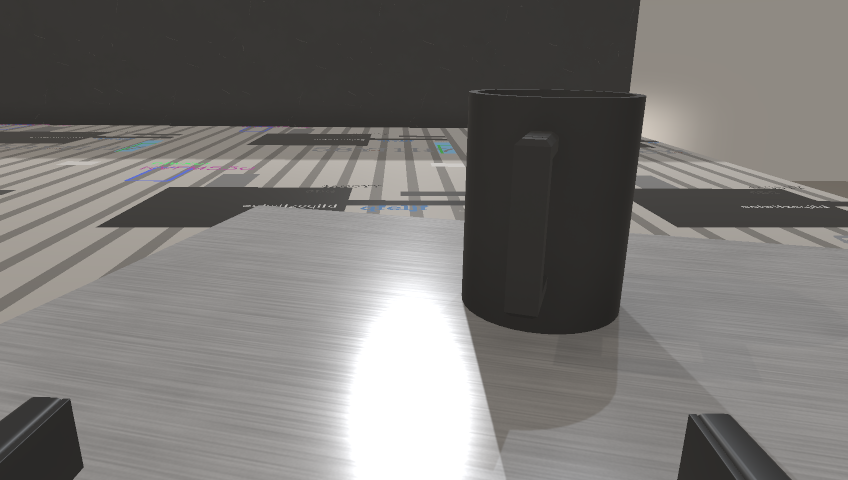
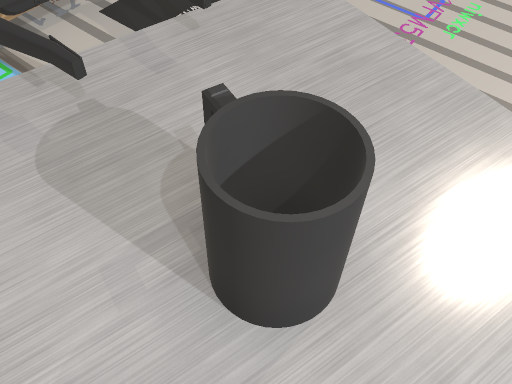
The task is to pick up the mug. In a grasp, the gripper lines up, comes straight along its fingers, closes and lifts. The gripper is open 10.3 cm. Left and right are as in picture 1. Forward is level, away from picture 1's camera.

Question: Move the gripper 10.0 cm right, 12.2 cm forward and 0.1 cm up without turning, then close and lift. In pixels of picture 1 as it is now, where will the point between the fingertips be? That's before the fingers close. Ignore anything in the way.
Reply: (670, 234)

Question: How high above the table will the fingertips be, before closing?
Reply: 4.5 cm

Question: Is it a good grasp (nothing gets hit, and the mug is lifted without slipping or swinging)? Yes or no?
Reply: No
